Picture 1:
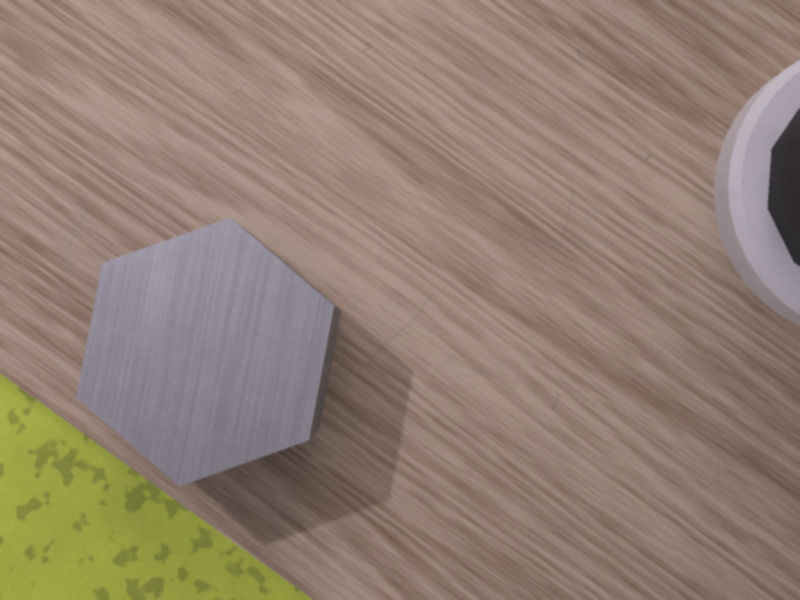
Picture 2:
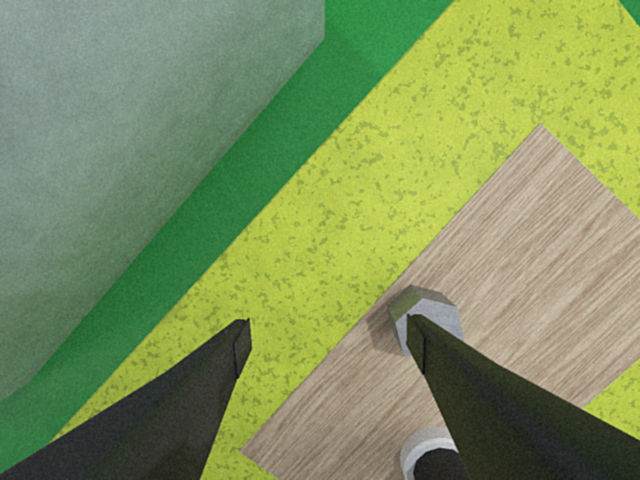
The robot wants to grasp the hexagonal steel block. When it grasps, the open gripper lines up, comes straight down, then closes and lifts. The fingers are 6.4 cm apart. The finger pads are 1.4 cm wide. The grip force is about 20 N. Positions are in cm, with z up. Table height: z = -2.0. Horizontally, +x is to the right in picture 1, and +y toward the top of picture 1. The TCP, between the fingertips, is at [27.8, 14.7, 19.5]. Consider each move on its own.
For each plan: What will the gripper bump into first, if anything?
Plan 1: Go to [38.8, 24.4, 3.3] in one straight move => Nothing
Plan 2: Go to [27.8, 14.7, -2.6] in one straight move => The table
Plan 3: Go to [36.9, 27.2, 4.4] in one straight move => Nothing
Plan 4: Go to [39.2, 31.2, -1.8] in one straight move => The hexagonal steel block
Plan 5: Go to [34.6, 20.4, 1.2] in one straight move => The hexagonal steel block
